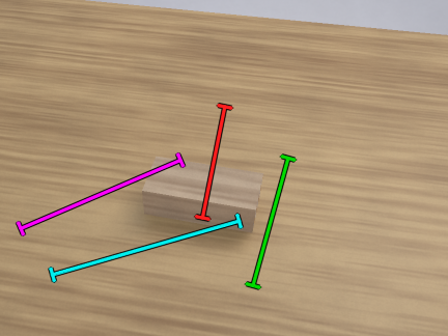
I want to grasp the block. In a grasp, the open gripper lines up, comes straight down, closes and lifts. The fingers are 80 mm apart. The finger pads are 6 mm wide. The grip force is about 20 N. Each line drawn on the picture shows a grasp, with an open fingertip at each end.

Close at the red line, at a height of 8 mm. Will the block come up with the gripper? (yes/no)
yes
